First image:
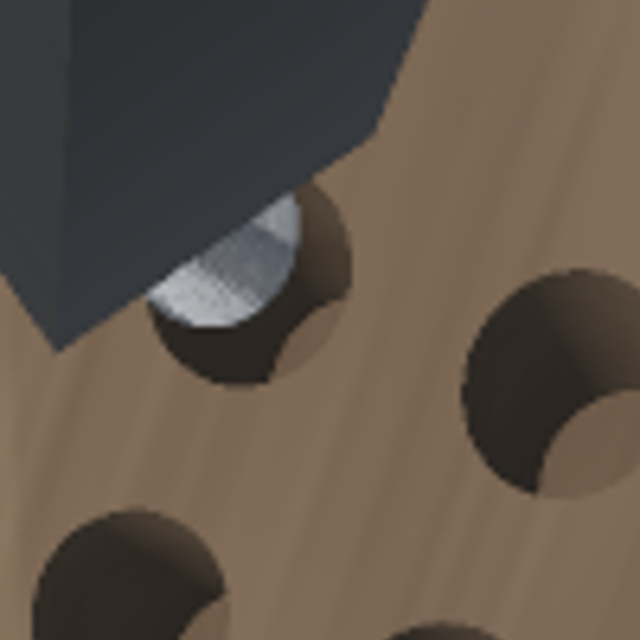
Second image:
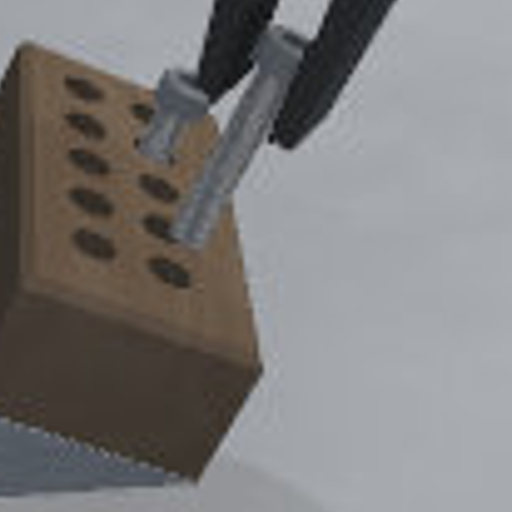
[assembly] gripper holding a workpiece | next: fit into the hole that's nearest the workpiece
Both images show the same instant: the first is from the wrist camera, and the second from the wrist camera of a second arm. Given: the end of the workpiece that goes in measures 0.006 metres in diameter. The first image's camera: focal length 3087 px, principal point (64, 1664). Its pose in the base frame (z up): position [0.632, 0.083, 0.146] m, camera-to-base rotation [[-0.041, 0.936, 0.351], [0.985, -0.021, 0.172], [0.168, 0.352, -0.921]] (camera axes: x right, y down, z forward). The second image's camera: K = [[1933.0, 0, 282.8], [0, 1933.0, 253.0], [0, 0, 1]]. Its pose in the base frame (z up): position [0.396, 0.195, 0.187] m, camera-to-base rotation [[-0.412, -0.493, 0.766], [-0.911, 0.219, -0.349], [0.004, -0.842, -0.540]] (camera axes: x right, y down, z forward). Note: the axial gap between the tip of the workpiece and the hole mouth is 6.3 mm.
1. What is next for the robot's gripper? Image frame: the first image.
It's lined up and straight, so slide it straight in.
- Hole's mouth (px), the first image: (247, 274)
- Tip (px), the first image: (215, 237)
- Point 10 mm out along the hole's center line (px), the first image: (181, 203)
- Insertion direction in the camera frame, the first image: [0.27, -0.19, 0.94]
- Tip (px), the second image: (186, 238)
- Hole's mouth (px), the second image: (169, 272)
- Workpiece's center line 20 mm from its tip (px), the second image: (246, 130)
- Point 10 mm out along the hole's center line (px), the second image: (199, 220)
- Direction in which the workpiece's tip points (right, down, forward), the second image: [-0.45, 0.77, 0.44]
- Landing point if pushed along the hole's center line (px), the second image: (167, 271)
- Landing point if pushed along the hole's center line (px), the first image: (255, 280)
